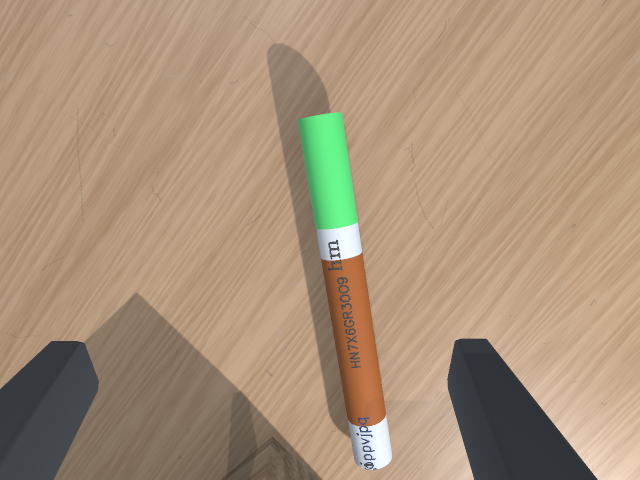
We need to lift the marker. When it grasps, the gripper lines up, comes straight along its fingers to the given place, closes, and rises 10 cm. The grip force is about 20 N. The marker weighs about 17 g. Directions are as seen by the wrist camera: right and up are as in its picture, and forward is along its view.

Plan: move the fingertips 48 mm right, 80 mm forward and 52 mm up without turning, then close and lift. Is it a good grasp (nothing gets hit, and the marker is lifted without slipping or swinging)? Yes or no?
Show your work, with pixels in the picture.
Open fingertips: (329, 163) and (518, 162)
Their height above the table: 6 mm
Way in: a finger hits the marker at (328, 191).
Answer: No
